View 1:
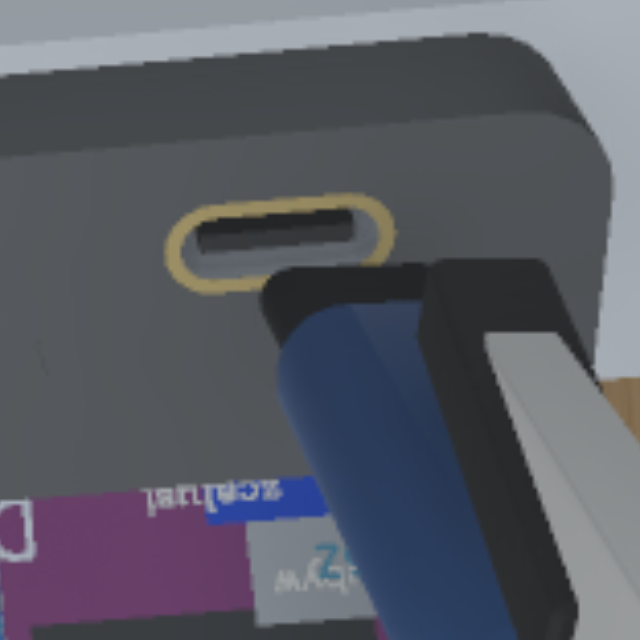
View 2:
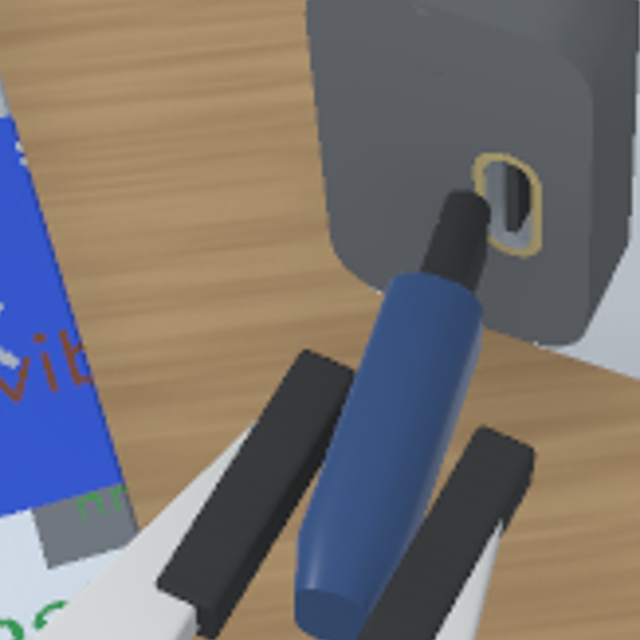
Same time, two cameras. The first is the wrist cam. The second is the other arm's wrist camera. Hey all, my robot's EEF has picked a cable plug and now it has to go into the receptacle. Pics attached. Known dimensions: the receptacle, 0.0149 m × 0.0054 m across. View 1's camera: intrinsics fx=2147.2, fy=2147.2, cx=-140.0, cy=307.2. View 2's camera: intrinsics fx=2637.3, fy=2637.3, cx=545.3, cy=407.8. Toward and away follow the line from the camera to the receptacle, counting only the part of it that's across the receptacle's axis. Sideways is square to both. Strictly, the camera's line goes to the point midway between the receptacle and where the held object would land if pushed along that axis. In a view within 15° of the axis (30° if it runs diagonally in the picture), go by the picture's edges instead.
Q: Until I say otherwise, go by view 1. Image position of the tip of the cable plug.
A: [353, 293]

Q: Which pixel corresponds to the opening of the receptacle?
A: [279, 243]

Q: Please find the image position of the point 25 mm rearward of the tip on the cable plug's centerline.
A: [448, 457]

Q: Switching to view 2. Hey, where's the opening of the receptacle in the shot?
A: [508, 205]

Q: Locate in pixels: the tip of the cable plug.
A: [467, 227]

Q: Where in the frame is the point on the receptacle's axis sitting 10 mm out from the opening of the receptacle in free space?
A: [471, 275]

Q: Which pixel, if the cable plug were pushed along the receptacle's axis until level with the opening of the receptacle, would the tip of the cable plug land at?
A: [469, 223]

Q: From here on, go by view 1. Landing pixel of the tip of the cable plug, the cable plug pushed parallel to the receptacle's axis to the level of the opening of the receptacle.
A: [352, 289]

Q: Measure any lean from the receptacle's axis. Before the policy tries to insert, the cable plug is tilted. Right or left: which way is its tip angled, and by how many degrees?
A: Left, 4.2 degrees

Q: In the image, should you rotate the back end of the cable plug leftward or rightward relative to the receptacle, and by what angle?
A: Leftward, 4.2°

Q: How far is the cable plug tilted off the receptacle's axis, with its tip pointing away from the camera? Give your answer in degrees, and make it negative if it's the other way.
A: 5.8

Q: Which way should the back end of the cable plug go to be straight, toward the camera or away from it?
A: Away from the camera, by 5.8°.

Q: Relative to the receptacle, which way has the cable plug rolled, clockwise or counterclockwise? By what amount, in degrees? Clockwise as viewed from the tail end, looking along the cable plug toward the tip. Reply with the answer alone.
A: Clockwise, 4.6°

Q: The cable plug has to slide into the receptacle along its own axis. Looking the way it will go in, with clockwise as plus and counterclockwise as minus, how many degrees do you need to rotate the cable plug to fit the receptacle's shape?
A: -4.6°

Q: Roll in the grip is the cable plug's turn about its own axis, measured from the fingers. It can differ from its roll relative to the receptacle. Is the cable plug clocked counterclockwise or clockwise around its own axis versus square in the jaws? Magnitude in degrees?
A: Clockwise, 0.2°

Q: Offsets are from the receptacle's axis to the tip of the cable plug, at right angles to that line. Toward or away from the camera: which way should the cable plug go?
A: Toward the camera

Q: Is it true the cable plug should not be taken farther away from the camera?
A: Yes

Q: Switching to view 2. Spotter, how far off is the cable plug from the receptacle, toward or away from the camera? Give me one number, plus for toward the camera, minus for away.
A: -6.7 mm

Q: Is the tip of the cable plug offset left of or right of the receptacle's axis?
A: Left

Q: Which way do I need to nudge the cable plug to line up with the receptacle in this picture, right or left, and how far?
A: Right, 2.8 mm
